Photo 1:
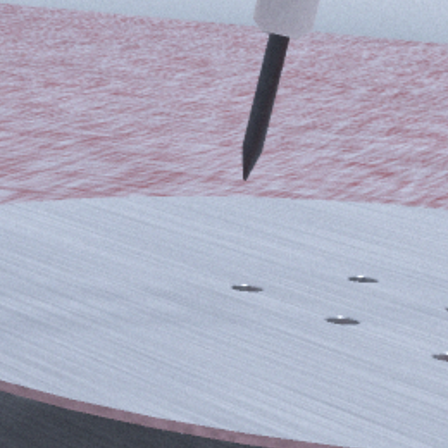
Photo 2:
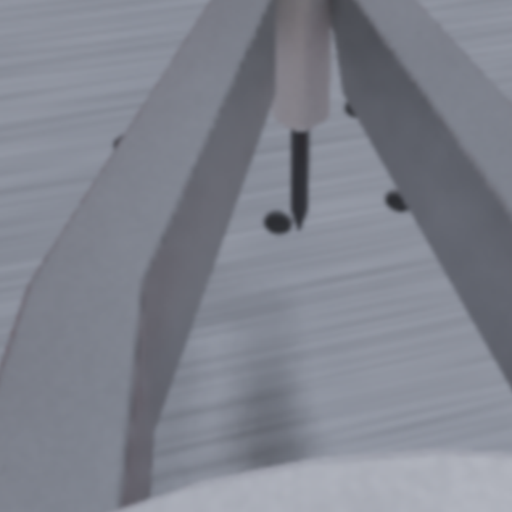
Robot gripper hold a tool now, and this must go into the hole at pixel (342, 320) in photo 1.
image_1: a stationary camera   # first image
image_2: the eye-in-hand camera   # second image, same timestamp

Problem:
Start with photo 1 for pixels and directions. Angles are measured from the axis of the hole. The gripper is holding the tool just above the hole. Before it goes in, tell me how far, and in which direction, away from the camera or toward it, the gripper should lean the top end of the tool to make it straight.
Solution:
9 degrees, toward the camera

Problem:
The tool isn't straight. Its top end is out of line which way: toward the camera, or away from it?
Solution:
away

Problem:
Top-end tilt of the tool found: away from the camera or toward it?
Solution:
The top end is tilted 9° away from the camera.

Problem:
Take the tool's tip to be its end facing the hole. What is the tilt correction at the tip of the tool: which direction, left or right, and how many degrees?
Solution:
Right, 9°

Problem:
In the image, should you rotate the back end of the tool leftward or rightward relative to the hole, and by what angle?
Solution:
Leftward, 9°

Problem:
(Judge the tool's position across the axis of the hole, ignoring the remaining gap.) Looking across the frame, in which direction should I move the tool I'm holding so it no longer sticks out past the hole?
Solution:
To the right.

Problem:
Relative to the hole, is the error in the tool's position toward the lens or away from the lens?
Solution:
Toward the lens
